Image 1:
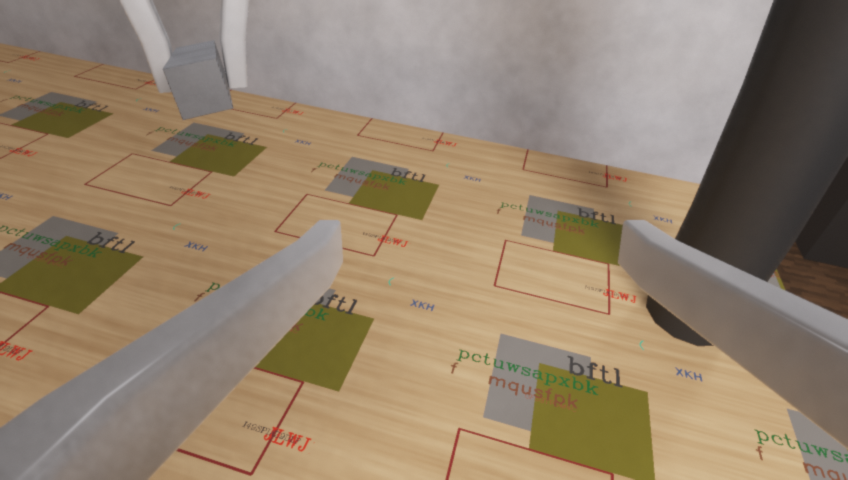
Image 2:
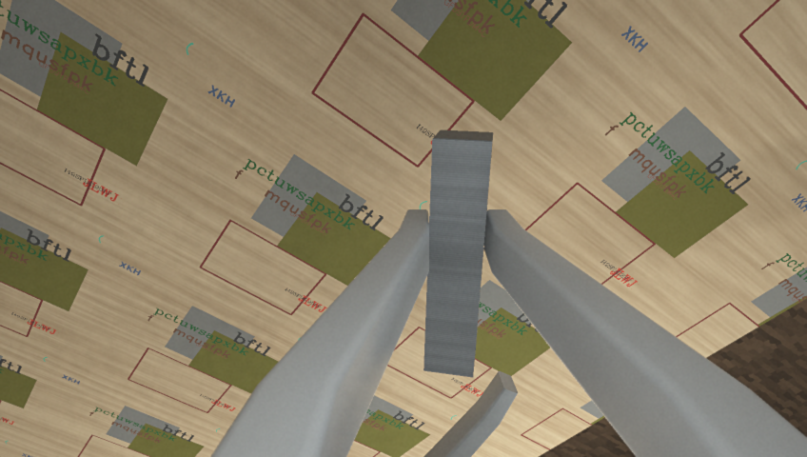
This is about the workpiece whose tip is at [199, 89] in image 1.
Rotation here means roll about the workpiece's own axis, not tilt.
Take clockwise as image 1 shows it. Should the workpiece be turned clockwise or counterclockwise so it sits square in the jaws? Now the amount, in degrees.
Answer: 9° clockwise
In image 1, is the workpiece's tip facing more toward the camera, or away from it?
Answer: Toward
